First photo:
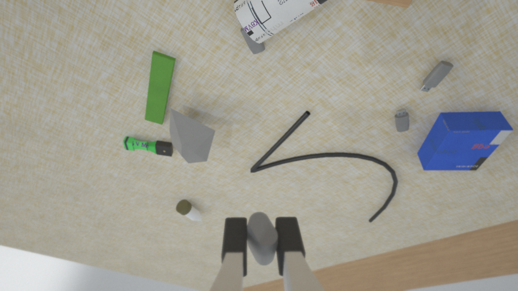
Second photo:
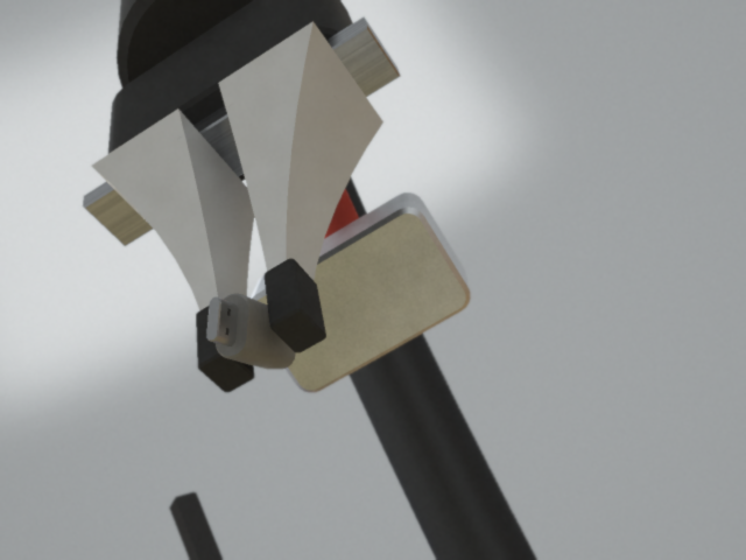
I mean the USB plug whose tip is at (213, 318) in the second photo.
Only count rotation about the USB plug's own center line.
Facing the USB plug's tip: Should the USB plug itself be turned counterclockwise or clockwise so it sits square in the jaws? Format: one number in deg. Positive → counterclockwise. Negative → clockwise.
+28
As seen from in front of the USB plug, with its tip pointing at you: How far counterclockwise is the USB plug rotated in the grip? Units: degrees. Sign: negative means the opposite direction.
-28
